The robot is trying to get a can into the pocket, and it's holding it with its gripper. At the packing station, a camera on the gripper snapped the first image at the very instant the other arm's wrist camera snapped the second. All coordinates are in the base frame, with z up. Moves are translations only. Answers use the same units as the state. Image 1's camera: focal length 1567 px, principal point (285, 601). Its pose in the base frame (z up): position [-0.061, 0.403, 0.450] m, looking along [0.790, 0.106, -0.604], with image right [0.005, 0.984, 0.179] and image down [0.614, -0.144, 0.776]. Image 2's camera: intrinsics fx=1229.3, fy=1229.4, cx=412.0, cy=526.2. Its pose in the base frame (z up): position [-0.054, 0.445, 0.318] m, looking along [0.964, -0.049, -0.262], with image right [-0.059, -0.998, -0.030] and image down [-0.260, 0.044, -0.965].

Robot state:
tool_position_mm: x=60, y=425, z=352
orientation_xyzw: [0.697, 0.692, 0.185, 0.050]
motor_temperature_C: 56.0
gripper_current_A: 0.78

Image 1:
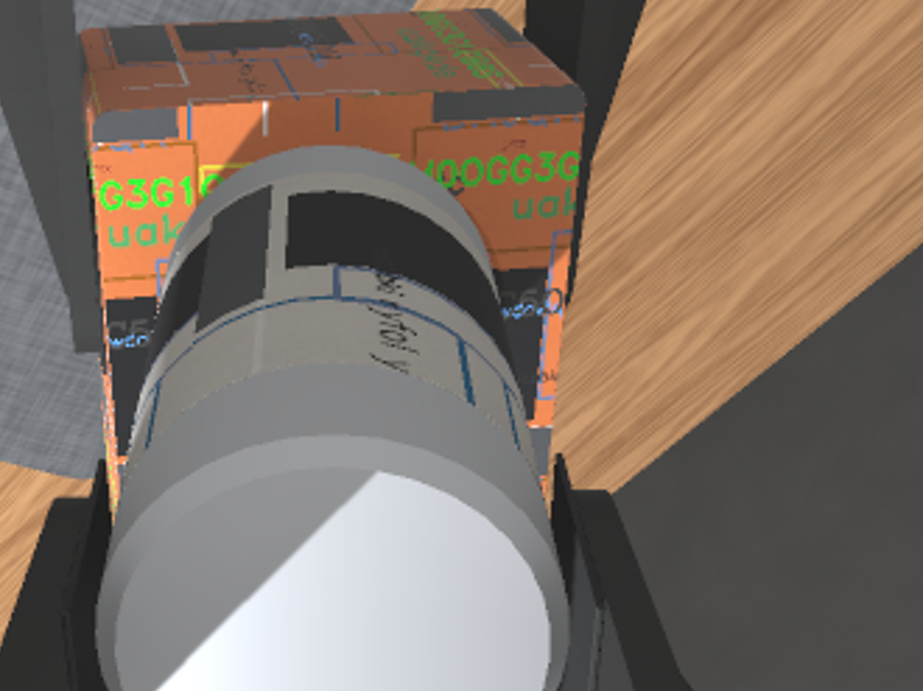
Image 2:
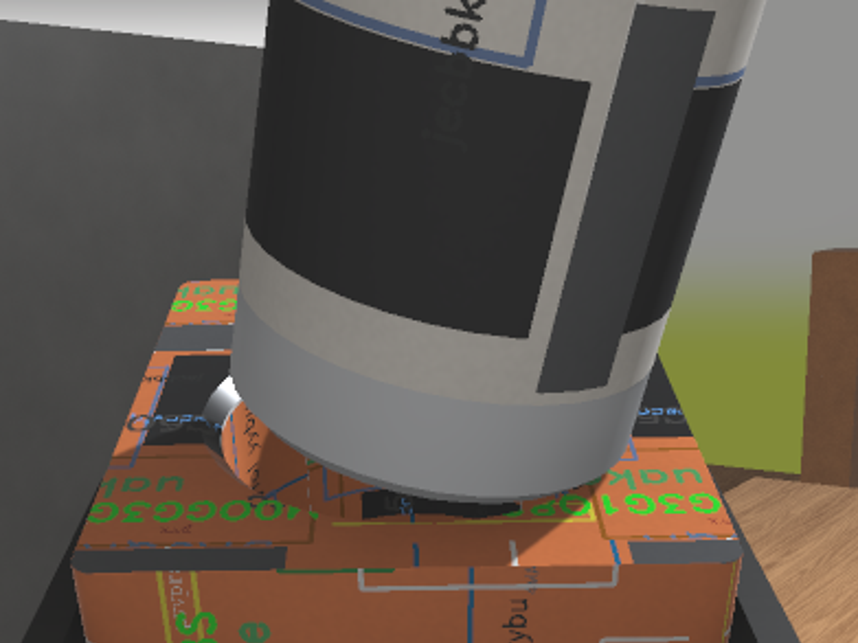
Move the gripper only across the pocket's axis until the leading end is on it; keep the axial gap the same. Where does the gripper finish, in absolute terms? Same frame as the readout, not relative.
x=66, y=426, z=354
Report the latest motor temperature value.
56.0 C
